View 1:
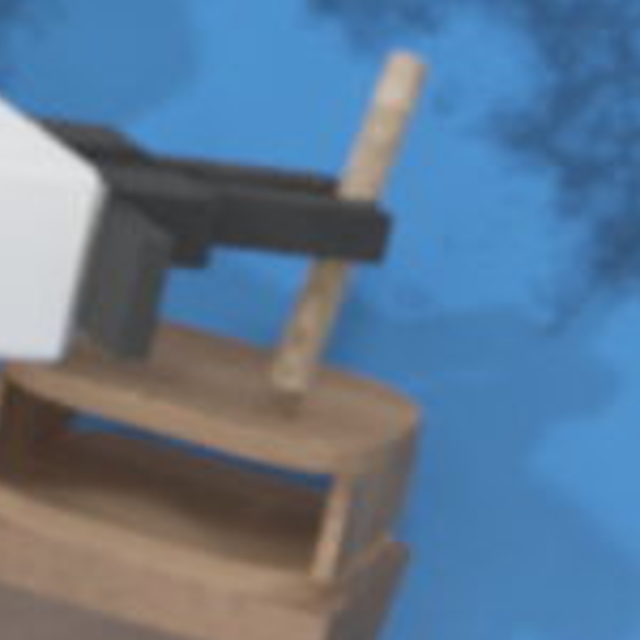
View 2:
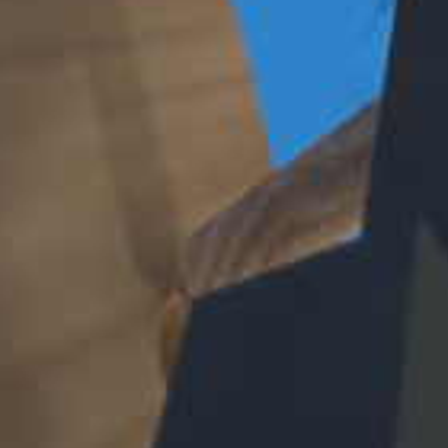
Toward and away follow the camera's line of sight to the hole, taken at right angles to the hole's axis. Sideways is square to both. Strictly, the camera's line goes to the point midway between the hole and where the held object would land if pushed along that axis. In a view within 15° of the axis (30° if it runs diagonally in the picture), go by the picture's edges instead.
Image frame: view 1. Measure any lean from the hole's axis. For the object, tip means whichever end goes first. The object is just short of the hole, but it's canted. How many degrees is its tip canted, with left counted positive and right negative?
+8°
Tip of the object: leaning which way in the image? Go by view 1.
Left
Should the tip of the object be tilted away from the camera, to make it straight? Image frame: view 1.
Yes
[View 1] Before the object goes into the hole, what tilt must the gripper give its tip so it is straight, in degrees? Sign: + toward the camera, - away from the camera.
-13°
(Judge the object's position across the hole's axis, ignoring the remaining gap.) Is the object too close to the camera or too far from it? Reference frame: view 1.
Too far
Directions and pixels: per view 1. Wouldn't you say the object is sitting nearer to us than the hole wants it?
No
